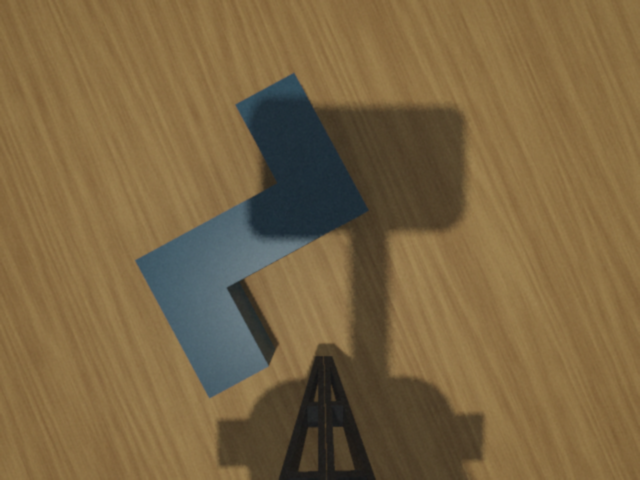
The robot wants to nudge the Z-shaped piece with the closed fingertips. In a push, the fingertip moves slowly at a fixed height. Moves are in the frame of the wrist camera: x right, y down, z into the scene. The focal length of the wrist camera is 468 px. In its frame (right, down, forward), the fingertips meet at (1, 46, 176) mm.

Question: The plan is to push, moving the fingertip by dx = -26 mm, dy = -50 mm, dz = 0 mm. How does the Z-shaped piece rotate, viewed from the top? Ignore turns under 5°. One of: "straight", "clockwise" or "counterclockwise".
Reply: straight

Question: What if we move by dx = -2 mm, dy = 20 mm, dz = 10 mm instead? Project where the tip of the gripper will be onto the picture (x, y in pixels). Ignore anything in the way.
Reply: (319, 407)

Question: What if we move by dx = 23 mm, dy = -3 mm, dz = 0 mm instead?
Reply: (384, 355)
